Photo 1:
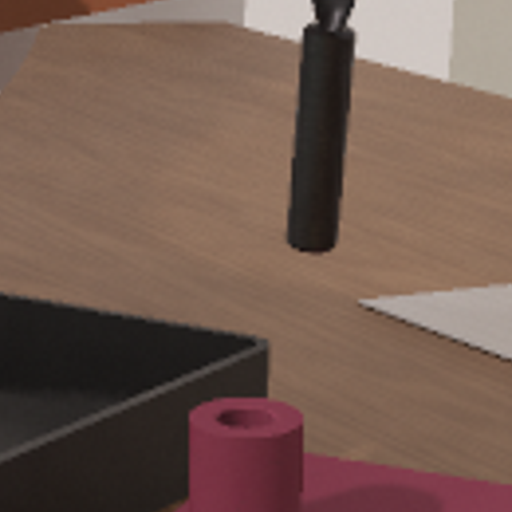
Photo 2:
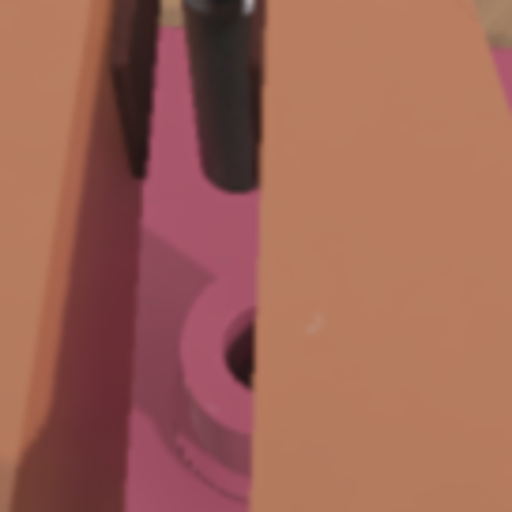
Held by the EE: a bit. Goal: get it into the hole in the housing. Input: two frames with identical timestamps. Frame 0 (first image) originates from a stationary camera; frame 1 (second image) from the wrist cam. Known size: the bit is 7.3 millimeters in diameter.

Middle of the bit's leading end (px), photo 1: [311, 246]
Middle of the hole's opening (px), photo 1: [246, 417]
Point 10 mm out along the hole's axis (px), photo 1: [246, 352]
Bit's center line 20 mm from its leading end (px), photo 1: [323, 108]
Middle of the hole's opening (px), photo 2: [263, 346]
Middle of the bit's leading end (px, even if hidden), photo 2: [239, 160]
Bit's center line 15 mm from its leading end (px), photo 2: [233, 78]
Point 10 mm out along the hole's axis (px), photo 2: [262, 314]
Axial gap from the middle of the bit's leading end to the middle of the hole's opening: 26 mm
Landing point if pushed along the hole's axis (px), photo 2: [244, 259]
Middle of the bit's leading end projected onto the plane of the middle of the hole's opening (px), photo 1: [307, 419]

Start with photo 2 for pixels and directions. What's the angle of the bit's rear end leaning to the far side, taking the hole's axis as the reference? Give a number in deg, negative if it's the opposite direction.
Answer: 4

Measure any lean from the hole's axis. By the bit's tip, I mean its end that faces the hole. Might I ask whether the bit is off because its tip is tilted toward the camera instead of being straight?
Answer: Yes

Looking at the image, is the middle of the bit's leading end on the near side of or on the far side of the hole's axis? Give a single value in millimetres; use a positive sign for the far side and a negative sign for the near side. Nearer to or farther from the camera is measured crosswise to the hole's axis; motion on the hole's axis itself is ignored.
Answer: 9

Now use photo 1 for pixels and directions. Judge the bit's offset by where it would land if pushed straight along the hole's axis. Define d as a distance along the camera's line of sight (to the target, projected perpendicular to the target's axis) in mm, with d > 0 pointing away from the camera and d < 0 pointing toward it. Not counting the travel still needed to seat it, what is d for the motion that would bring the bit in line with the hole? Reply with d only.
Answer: 1

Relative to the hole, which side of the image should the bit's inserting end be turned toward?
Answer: Right

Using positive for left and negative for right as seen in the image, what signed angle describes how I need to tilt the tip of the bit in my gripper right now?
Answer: -4°
